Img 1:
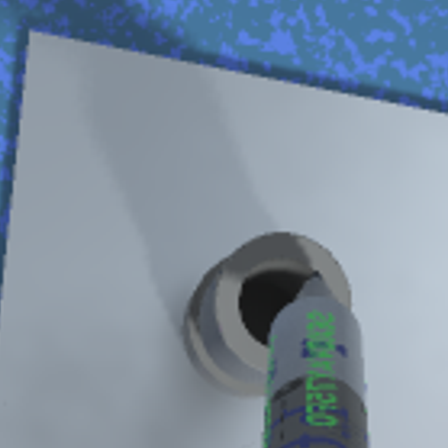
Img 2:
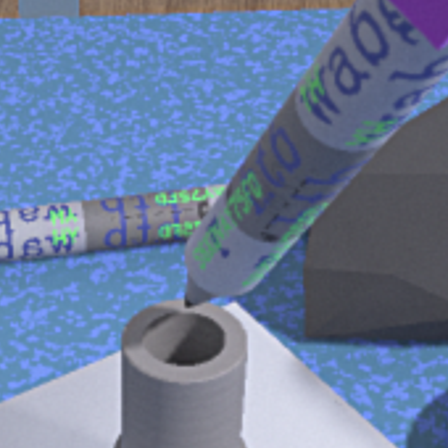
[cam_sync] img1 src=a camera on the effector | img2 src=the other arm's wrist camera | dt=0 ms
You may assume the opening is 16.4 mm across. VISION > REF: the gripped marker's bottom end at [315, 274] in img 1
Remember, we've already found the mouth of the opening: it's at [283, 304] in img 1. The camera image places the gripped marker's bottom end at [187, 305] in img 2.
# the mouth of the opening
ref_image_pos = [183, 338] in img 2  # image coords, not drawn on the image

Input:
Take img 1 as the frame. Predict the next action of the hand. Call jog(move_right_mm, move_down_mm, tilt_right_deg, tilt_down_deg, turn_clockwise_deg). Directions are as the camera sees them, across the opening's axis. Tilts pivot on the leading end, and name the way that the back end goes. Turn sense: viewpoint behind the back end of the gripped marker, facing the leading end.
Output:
jog(-5.4, 4.9, 8, -30, 0)
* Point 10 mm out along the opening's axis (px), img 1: [292, 297]
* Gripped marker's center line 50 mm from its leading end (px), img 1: [315, 411]
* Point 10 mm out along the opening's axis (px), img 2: [185, 301]
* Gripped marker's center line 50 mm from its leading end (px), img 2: [264, 208]
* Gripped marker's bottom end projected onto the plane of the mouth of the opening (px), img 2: [187, 314]
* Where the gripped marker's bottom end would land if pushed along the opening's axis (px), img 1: [313, 276]
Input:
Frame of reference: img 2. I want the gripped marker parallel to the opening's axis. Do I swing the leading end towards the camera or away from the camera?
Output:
Towards
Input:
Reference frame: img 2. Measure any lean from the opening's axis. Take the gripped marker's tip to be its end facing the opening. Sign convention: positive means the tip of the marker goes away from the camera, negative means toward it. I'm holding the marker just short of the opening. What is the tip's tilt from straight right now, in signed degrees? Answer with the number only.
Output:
29
